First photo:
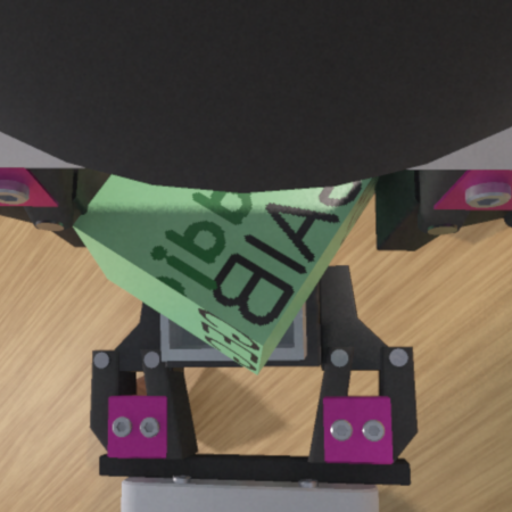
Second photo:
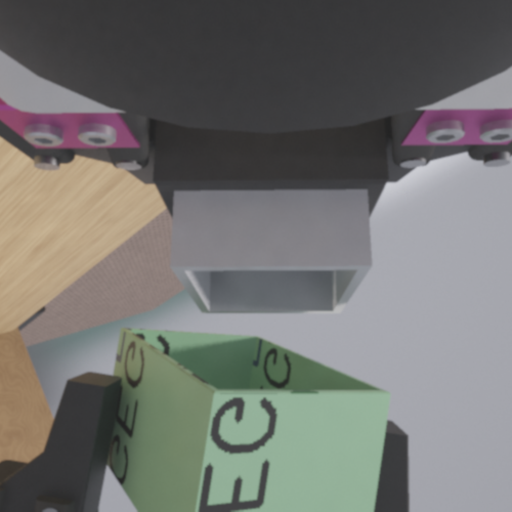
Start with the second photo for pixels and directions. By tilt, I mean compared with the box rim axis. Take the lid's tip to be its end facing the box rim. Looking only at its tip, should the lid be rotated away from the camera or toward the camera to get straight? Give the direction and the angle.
Away from the camera, 16°
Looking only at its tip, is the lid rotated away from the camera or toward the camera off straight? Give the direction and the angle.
Toward the camera, 16°
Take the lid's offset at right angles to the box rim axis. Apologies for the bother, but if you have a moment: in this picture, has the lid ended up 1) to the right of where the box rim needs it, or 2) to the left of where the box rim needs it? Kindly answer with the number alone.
2
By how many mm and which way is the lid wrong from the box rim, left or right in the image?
6.2 mm left
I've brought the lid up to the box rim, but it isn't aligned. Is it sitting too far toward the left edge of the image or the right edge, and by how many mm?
The left edge, 6.2 mm
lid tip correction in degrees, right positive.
-9
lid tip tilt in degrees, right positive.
9
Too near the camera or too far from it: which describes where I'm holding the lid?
Too far from it.
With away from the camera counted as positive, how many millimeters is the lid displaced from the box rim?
6.0 mm
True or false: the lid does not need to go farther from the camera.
True
